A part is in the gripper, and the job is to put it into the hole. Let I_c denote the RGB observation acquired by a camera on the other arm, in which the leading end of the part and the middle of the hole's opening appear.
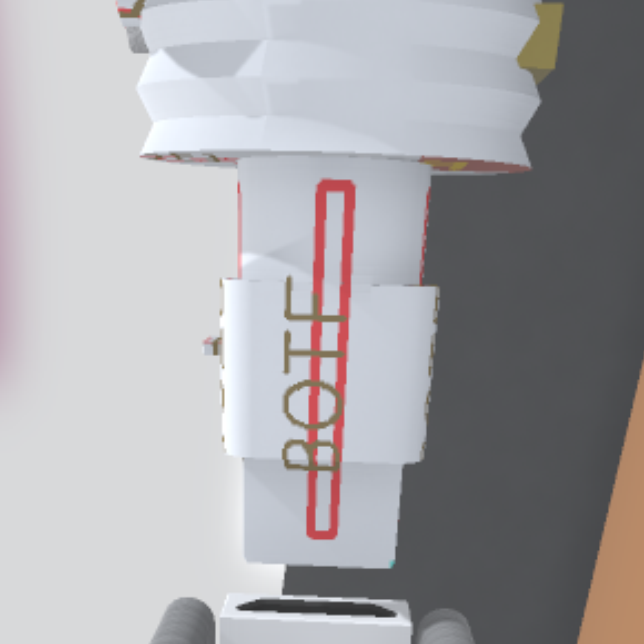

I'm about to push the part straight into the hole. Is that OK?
Yes. It's lined up and straight, so guide it straight in.

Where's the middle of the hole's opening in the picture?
(316, 607)

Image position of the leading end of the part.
(318, 562)

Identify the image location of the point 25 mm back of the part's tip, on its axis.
(325, 403)

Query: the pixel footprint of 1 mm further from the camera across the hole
2.3

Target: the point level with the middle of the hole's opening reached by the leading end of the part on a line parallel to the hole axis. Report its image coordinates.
(316, 607)
